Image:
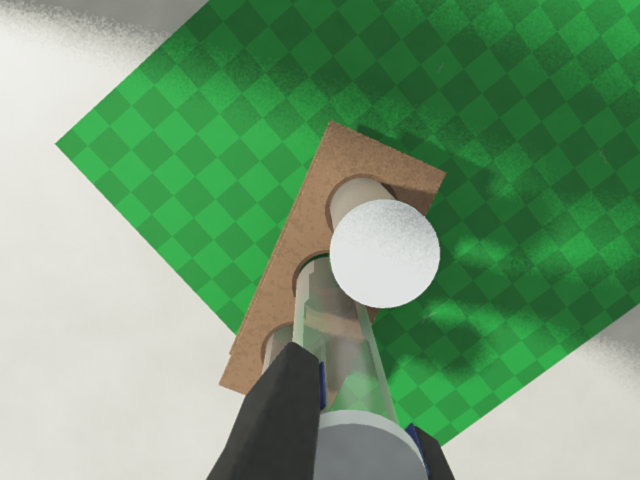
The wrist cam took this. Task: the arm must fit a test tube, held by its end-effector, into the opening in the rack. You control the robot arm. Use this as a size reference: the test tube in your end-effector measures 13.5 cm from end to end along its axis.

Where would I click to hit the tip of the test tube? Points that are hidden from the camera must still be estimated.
x=327, y=286
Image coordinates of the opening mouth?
x=328, y=284
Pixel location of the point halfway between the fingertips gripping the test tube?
x=343, y=422
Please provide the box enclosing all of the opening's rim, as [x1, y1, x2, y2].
[296, 254, 359, 314]
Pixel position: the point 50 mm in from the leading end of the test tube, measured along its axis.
x=332, y=331
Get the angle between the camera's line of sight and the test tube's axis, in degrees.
18.4 degrees
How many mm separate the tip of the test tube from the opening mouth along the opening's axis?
2.4 mm
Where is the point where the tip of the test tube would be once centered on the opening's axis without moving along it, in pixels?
x=328, y=286
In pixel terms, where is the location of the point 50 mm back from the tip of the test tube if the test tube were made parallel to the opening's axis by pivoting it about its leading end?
x=332, y=331
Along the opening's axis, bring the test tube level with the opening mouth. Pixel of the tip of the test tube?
x=327, y=284
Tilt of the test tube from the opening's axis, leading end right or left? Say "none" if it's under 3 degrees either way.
none
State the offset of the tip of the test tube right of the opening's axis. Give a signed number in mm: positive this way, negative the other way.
-0.2
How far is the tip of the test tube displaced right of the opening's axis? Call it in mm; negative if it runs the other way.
-0.2
